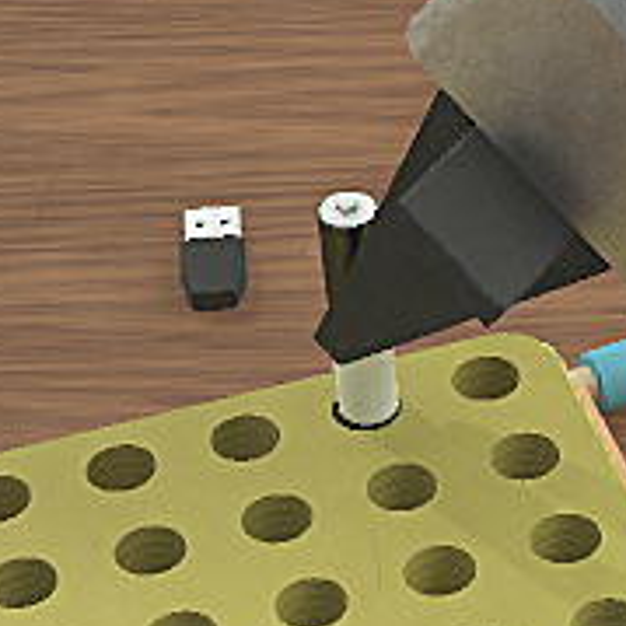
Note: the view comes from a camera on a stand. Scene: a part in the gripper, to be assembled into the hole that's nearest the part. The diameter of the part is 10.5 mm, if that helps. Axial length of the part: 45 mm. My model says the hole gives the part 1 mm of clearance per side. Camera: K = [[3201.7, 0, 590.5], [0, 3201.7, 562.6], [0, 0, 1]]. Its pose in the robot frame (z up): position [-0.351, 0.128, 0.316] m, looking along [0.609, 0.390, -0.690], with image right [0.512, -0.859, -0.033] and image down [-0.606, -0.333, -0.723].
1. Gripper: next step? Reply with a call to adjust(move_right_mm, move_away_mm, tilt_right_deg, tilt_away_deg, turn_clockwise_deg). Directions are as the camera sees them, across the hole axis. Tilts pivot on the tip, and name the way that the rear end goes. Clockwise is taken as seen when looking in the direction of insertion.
adjust(-0.4, -0.1, 0, 0, 0)
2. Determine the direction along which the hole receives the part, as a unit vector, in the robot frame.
[0.00, 0.00, -1.00]
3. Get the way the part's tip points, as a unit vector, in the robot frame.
[0.00, 0.00, -1.00]
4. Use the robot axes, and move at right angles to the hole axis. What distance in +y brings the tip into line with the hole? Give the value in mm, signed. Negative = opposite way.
+0.3
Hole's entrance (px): (366, 407)
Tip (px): (368, 406)
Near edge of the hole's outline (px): (368, 430)
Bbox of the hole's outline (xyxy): [332, 385, 401, 430]
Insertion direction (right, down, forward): [0.03, 0.72, 0.69]
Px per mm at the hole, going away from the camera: 3.7
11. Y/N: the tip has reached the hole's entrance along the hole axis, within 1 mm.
Yes
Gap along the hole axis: 0.1 mm
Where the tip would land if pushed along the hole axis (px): (368, 407)
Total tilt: 0°
